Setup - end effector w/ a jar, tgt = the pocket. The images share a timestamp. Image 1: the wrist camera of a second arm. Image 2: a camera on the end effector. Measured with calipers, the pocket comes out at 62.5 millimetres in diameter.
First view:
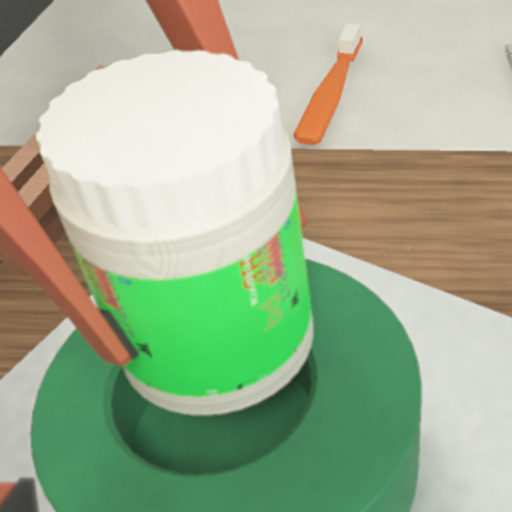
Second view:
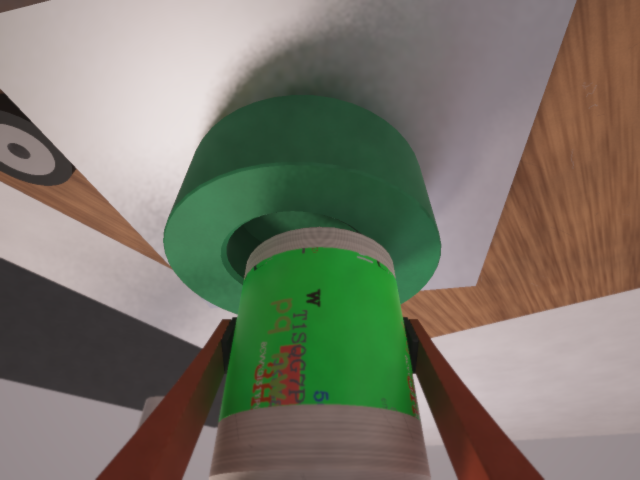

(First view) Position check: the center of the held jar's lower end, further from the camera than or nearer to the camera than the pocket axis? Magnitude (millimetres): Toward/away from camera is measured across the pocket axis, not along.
further, 9.2 mm
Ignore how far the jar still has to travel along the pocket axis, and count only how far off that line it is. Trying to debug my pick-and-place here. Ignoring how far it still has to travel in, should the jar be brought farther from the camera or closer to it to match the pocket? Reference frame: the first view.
Closer
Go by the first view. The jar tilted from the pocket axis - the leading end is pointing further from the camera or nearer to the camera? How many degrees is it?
nearer, 1°
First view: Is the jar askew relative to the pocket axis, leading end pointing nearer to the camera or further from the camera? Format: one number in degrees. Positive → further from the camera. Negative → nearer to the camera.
-1
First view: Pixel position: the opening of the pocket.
[210, 381]
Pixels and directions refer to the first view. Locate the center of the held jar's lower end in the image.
[219, 339]
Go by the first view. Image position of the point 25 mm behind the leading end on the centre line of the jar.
[204, 284]
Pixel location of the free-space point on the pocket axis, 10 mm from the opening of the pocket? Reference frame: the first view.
[205, 361]
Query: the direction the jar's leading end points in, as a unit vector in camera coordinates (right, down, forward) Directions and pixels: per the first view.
[0.05, 0.69, 0.72]
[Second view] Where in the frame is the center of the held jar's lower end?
[319, 272]
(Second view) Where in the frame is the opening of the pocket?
[298, 263]
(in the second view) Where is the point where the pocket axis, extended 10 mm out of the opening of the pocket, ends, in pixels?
[296, 283]
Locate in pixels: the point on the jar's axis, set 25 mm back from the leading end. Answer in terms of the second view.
[319, 328]
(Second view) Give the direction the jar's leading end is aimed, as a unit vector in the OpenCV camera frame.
[0.00, -0.77, 0.64]
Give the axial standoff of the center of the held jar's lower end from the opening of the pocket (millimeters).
7.5 mm
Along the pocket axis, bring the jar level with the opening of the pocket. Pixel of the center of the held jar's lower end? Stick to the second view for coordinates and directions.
[320, 257]
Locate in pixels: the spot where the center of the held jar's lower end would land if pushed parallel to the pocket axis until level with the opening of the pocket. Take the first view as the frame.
[222, 354]
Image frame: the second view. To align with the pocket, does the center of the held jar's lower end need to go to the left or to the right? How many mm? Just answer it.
left, 9.4 mm
